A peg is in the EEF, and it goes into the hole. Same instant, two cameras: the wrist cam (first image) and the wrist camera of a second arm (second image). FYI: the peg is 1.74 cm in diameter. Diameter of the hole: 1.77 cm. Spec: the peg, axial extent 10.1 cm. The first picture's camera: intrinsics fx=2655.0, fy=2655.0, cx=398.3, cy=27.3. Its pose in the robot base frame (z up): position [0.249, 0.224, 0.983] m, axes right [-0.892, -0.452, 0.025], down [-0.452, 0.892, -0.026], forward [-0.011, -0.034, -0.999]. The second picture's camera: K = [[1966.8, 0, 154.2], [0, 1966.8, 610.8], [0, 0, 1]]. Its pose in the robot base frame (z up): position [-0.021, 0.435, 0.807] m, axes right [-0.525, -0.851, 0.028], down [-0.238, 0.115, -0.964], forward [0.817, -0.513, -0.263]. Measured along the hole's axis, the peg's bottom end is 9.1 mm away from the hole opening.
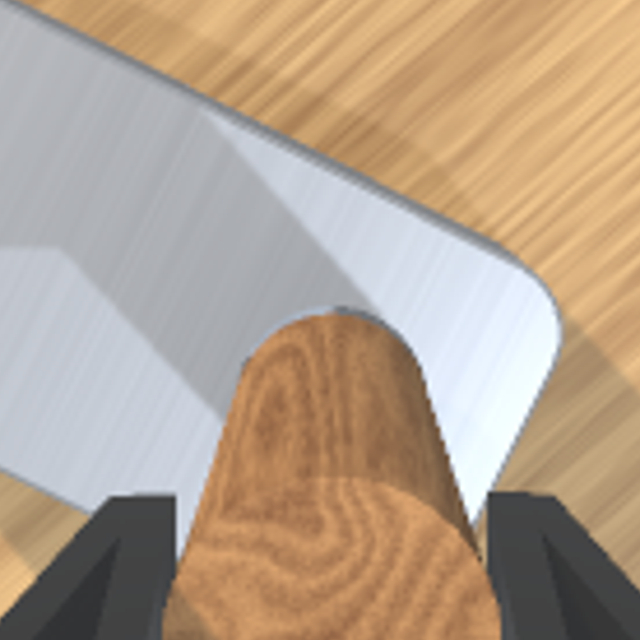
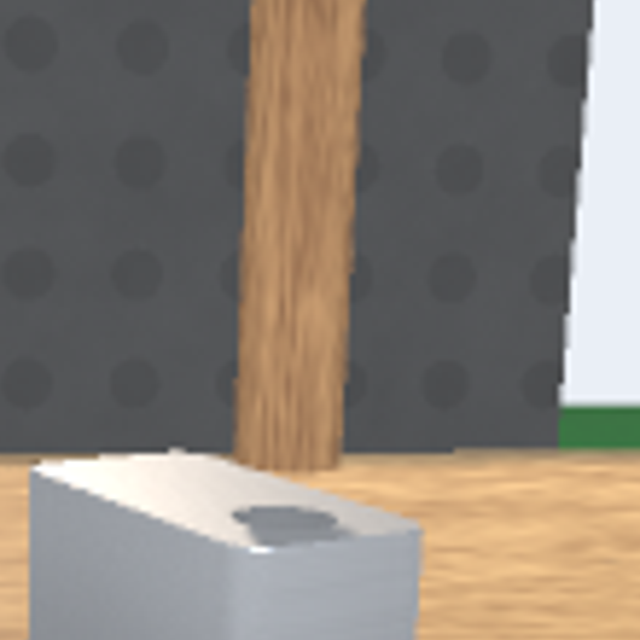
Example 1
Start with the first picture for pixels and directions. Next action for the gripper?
It's lined up and straight, so guide it straight in.
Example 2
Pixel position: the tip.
[331, 411]
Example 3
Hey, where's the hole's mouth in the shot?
[331, 401]
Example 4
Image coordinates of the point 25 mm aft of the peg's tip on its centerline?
[331, 449]
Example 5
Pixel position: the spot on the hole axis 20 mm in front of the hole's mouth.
[331, 429]
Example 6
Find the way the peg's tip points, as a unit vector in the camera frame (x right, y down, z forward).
[-0.03, 0.03, 1.00]
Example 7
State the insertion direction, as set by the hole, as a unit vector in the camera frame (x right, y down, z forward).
[-0.03, 0.03, 1.00]
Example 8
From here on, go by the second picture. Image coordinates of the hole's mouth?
[283, 517]
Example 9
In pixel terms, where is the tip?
[286, 463]
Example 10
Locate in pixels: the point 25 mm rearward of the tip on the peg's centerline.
[294, 309]
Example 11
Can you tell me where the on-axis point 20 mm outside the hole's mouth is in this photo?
[289, 396]
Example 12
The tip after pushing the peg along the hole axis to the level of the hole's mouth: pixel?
[284, 517]
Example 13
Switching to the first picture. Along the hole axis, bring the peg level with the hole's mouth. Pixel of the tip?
[331, 400]
